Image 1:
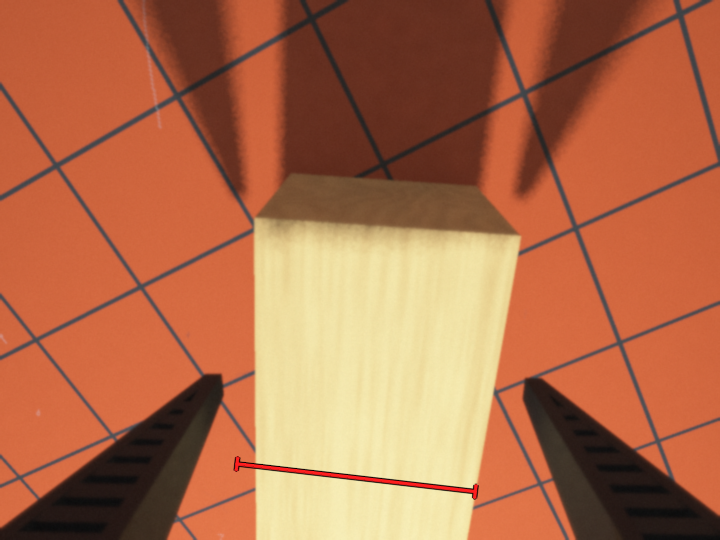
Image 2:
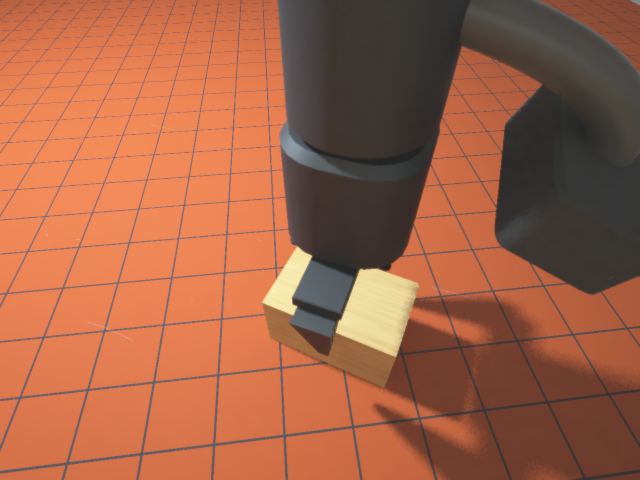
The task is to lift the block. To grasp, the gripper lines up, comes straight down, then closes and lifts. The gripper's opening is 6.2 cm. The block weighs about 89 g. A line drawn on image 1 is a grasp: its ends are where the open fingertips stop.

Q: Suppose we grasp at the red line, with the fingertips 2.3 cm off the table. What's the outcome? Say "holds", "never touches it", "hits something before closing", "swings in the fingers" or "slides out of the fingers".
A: holds
